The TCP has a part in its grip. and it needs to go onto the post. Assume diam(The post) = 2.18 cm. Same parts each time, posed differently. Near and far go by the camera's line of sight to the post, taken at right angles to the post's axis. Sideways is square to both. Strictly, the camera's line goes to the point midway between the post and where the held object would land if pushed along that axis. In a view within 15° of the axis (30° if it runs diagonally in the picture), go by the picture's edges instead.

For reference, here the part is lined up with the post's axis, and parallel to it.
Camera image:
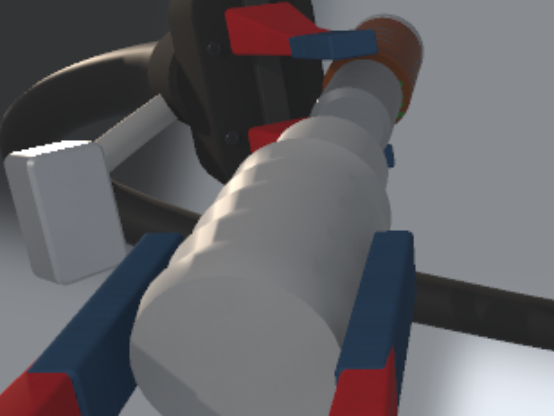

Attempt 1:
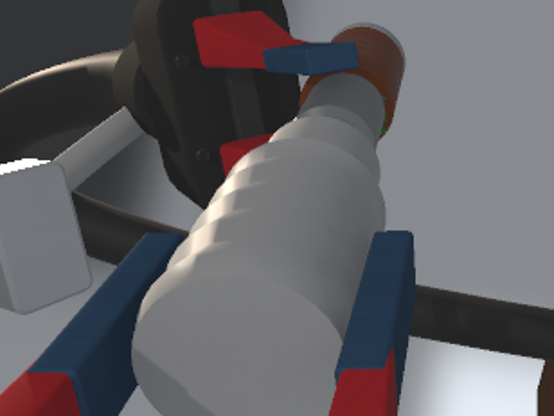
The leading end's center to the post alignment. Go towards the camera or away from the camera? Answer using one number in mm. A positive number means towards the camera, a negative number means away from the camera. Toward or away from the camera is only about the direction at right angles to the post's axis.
0.0
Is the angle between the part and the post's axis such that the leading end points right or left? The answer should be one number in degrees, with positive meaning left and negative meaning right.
0
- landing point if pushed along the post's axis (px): (329, 150)
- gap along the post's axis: 12.0 mm

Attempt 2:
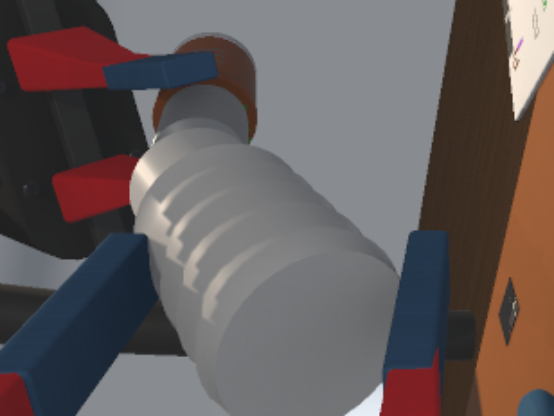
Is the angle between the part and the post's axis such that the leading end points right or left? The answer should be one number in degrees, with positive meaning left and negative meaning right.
17
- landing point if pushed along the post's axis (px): (199, 164)
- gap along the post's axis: 12.4 mm

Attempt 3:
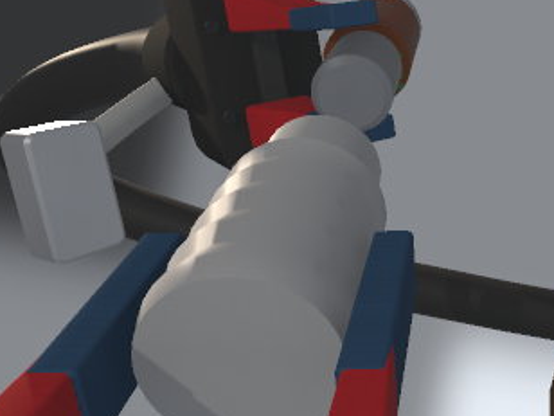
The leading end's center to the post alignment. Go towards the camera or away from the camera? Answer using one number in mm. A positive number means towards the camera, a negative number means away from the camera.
7.6
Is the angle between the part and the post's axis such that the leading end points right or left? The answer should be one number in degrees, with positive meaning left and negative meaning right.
1
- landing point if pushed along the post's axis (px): (343, 122)
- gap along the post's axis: 30.2 mm

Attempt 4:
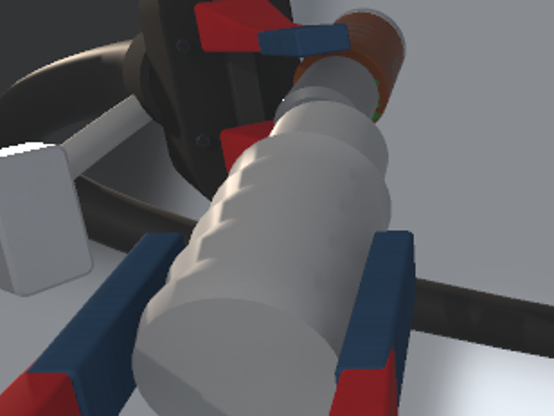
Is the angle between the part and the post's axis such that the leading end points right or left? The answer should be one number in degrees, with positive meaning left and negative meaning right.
3
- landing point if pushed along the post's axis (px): (338, 136)
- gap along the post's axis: 10.9 mm

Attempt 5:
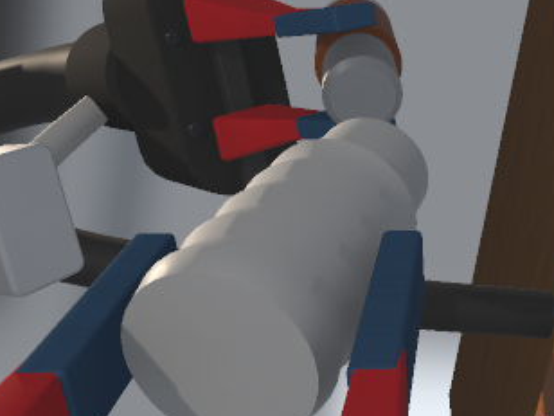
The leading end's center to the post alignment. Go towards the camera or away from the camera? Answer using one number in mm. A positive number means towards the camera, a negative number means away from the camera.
6.4
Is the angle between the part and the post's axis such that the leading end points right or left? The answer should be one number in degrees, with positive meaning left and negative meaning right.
-22
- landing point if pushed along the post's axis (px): (365, 119)
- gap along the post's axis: 36.0 mm

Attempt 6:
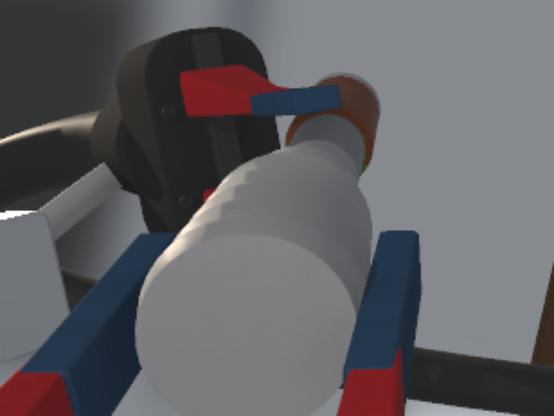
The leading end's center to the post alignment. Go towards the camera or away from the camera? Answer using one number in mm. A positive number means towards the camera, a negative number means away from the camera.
-3.7
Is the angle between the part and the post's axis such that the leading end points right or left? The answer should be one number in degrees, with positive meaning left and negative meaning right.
0
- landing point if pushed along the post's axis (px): (315, 166)
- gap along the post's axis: 25.5 mm

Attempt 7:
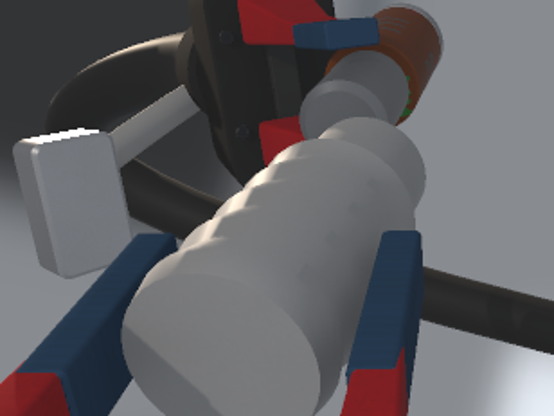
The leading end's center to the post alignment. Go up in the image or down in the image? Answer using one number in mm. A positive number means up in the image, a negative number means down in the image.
7.5
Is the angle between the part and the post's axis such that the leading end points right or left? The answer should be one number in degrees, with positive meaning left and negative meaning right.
-5
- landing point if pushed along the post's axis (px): (377, 156)
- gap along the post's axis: 8.7 mm
